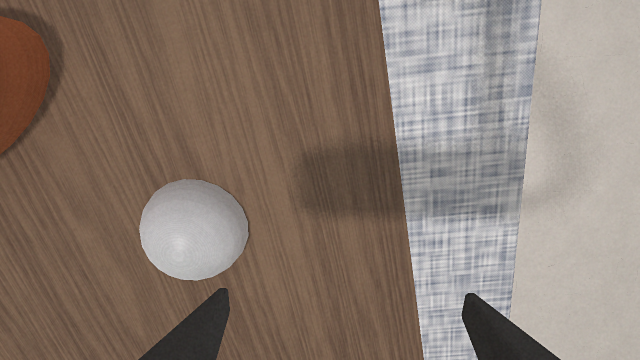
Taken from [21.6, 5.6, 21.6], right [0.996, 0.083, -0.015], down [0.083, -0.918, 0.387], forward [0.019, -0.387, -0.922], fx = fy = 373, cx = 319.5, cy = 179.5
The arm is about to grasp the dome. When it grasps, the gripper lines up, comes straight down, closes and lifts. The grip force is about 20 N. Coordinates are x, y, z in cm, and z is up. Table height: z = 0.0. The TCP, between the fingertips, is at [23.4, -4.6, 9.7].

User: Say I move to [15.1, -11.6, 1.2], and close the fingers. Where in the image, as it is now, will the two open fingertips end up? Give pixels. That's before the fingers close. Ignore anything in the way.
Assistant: [138, 286] and [276, 289]

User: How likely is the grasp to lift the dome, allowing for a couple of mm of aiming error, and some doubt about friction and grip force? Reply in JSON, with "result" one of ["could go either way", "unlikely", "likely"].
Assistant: {"result": "unlikely"}
